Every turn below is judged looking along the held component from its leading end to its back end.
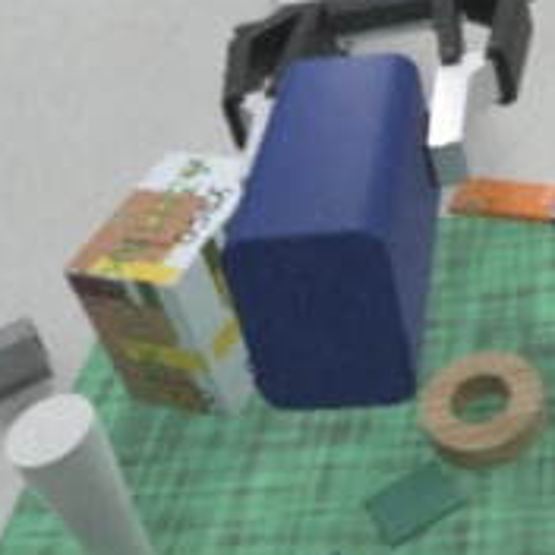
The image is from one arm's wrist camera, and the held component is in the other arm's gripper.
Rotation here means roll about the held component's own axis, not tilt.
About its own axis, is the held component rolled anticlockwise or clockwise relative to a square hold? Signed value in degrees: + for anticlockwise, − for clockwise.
-5
